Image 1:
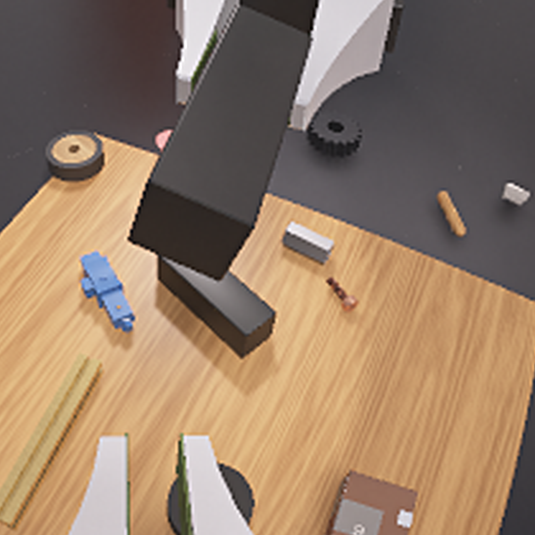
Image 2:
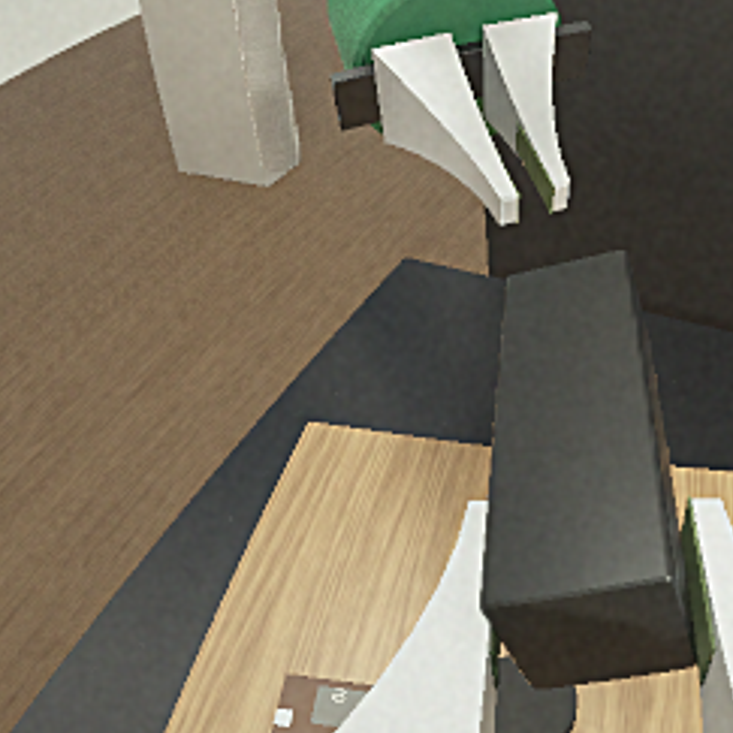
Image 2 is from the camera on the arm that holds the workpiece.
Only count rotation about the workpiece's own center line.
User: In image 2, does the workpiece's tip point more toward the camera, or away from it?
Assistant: away

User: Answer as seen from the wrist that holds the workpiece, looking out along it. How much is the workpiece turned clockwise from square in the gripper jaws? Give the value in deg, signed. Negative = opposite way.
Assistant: -15.4

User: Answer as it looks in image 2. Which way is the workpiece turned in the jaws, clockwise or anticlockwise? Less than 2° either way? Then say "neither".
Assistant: anticlockwise
